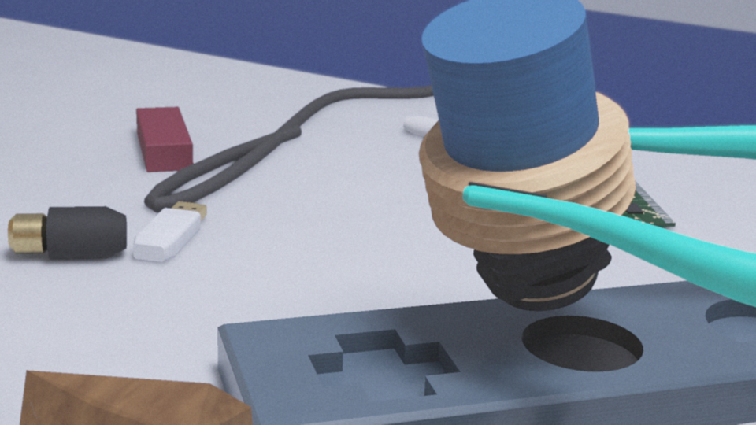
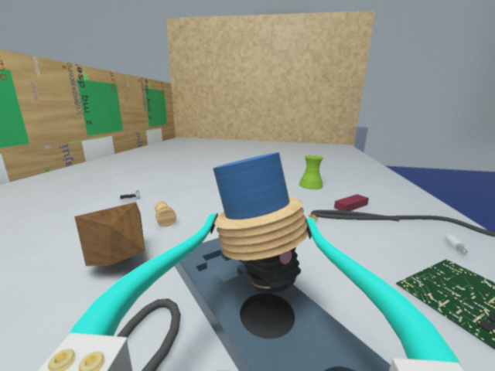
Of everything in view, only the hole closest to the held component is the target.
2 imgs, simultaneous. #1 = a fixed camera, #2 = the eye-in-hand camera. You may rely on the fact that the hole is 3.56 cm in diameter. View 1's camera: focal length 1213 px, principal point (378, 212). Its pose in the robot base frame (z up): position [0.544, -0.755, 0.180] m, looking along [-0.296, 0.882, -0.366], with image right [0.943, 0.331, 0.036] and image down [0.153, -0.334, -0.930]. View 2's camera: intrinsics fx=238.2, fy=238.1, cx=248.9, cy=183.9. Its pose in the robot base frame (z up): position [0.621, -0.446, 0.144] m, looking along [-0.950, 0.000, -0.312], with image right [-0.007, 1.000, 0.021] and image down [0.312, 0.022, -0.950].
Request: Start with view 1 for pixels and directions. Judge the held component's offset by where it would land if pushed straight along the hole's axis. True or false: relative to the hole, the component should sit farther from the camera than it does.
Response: False

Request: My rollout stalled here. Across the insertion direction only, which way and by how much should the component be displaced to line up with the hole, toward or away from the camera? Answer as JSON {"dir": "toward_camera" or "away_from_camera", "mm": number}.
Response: {"dir": "toward_camera", "mm": 7}

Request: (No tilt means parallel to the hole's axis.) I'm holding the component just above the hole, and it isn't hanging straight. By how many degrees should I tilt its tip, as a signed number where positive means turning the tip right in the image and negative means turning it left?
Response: -12°

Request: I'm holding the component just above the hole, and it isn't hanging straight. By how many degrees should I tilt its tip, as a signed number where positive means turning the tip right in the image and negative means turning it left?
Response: -12°

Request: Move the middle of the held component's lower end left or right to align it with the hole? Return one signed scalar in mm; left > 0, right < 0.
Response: -12

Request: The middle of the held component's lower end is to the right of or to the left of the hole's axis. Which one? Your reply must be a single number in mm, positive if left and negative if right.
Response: 12

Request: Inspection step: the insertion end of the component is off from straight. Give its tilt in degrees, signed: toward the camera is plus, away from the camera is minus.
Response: -13°

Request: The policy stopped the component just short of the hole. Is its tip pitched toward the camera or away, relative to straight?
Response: Its tip is pitched away from the camera.
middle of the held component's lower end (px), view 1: (545, 280)
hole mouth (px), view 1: (582, 342)
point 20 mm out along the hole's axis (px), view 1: (588, 280)
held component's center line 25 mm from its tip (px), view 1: (534, 210)
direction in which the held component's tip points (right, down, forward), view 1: [0.21, 0.83, 0.52]
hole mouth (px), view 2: (267, 313)
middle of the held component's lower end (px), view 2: (274, 279)
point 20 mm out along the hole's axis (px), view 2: (268, 288)
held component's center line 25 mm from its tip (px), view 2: (266, 245)
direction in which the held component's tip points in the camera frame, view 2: [0.23, 0.96, 0.14]
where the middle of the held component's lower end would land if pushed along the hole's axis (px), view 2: (273, 298)
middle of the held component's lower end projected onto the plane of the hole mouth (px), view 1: (541, 326)
